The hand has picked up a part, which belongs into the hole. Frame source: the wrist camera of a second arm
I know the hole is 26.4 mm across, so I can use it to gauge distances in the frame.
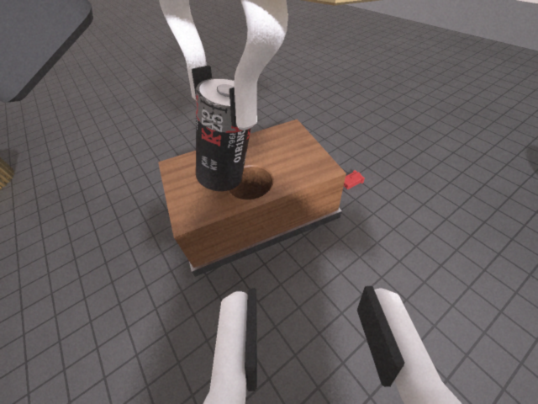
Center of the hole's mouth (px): (249, 181)
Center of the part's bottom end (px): (219, 175)
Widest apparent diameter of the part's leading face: 46 px
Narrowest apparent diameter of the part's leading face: 31 px
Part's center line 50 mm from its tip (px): (227, 91)
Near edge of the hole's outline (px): (254, 197)
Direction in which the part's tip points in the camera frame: [-0.20, 0.67, 0.71]
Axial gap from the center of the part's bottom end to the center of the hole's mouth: 6.1 mm
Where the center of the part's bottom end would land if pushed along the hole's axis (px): (221, 182)
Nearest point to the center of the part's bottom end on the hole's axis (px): (248, 173)
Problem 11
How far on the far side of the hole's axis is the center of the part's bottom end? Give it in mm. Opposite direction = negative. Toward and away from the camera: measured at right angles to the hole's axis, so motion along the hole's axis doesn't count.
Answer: 4.3
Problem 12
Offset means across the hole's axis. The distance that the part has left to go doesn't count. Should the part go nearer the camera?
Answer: Yes
